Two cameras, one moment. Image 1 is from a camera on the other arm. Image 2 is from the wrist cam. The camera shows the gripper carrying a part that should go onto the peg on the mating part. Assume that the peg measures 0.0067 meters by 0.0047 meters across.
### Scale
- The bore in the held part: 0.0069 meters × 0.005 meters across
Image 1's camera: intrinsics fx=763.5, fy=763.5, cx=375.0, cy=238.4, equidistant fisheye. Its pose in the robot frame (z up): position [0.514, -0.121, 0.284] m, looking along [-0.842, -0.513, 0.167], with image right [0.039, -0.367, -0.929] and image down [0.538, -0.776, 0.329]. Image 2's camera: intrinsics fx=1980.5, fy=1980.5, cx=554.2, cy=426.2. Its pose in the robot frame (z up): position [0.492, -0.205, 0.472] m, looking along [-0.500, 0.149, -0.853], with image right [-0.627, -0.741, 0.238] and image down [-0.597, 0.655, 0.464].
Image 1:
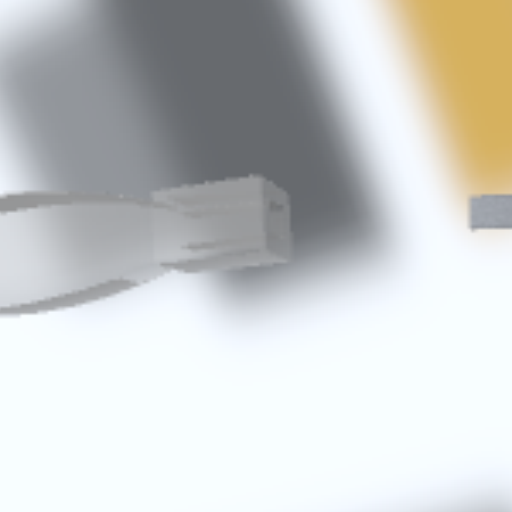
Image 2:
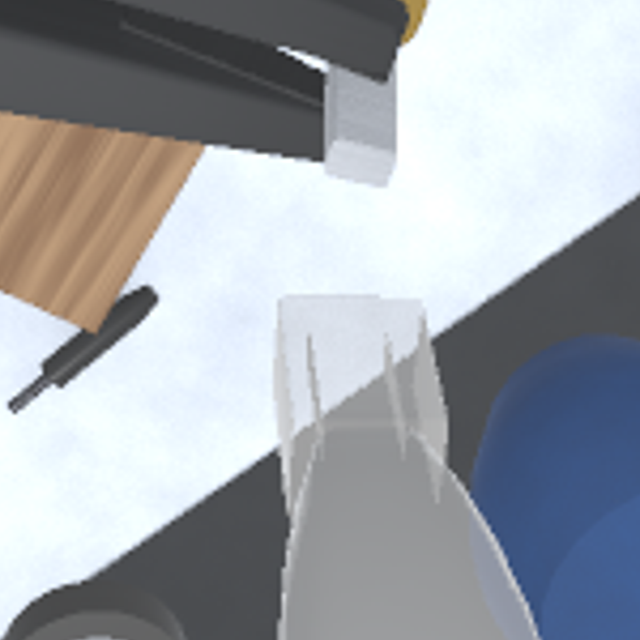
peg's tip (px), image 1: (469, 212)
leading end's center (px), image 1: (278, 219)
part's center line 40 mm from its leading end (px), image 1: (47, 251)
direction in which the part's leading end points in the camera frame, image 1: [0.98, -0.12, -0.18]
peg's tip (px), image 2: (360, 163)
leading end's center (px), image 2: (346, 343)
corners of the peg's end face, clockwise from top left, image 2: (334, 137), (399, 153), (385, 189), (321, 173)
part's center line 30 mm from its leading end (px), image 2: (385, 580)
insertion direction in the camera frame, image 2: [-0.07, -0.70, 0.71]
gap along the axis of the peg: 27.4 mm
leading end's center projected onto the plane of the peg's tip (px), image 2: (348, 156)
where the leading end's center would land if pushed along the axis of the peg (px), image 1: (470, 216)
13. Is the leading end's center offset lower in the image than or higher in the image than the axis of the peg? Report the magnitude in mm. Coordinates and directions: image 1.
lower, 0.5 mm
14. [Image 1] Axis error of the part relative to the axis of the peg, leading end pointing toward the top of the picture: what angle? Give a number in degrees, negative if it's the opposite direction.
6
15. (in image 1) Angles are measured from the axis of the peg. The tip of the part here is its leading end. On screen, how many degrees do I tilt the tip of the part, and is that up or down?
6°, down
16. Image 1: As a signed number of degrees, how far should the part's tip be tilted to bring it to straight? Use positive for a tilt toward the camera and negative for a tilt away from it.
-5°
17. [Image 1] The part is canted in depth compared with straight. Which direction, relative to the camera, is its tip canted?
Toward the camera
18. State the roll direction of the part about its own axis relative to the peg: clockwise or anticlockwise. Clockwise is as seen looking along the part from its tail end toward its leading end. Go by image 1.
anticlockwise
